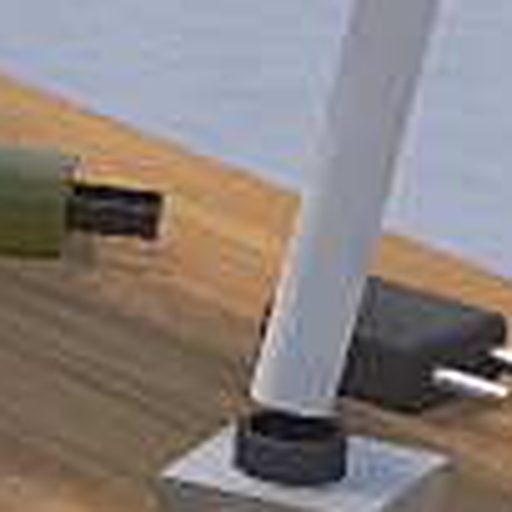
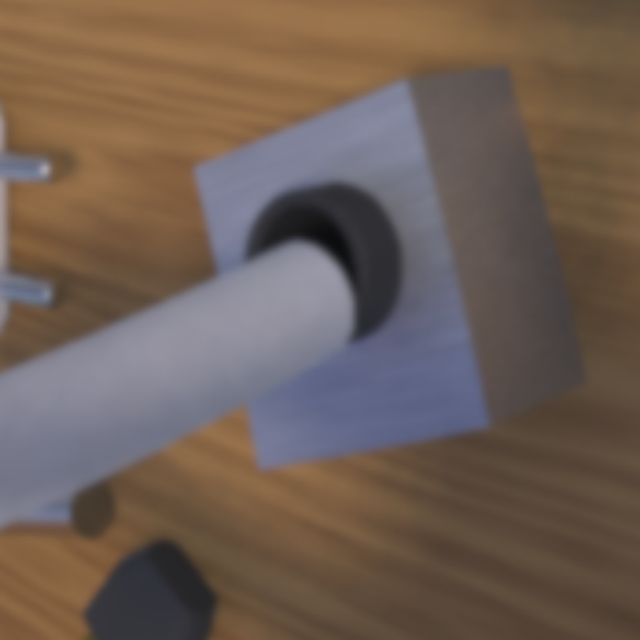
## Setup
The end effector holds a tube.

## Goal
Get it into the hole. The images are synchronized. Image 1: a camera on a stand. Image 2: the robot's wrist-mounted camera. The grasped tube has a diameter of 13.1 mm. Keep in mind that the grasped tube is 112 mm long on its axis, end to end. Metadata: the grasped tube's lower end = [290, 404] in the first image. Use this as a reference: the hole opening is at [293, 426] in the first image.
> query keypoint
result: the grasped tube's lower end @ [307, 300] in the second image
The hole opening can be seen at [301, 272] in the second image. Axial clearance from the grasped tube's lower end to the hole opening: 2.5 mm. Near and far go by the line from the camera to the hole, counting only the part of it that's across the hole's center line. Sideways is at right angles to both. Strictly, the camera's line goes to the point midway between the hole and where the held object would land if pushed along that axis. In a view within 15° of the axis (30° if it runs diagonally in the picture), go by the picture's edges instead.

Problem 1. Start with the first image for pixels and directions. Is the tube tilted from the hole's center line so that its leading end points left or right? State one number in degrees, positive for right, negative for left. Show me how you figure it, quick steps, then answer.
Leading end at [290, 404]
50 mm back along its center line: [370, 100]
If it were straight, that would be at [324, 99]
The difference has a component of 46.1 px right
At about 6.44 px/mm, that's 46.1 / 6.44 = 7.2 mm
Its rear end leans asin(7.2 / 50) = 8° that way, so its leading end points left
Answer: -8

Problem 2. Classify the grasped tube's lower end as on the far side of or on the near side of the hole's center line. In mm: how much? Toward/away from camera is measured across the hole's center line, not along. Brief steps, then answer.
The first image: leading end at [290, 404], hole at [293, 426]
The second image: leading end at [307, 300], hole at [301, 272]
Let g be the gap along the axis, d the offset away from the first image's camera, and s the offset to the right in the first image
s ≈ -0.9 mm
In the first image it looks 3.5 mm out along the axis: 0.95 g + 0.32 d = 3.5
In the second image it looks 3.1 mm across the axis (down is positive): 0.92 d + 0.39 s = 3.1
Solving: g = 2.4 mm, d = 3.8 mm
Answer: Far side, 3.8 mm

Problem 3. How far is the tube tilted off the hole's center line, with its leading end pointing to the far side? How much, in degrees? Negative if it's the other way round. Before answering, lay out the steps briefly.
If it were straight, the tube would be seen about 72° from end-on
It's seen about 79° from end-on
Its rear end leans 79 - 72 = 7° to the far side, so its leading end points to the near side
Answer: -7

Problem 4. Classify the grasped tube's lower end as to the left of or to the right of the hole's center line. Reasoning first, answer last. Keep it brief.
Leading end at [290, 404], hole at [293, 426]
Gap along the axis ≈ 2.5 mm
Pushed straight in, it lands at [288, 418]
Its miss has a component of 5.6 px left
Scale that way ≈ 6.33 px/mm
Offset = 5.6 / 6.33 = 0.9 mm
Answer: Left
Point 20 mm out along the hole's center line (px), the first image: [306, 306]
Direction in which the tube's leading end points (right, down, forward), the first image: [-0.26, 0.95, 0.18]
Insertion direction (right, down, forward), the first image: [-0.12, 0.94, 0.32]
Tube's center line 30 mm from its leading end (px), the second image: [97, 405]
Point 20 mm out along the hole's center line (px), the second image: [172, 301]
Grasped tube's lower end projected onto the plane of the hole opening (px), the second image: [322, 296]

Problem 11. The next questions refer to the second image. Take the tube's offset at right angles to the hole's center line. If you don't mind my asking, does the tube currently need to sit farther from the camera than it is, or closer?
farther

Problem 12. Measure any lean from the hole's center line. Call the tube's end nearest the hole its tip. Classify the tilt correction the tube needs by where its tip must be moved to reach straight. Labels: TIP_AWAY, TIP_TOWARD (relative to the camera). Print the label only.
TIP_AWAY
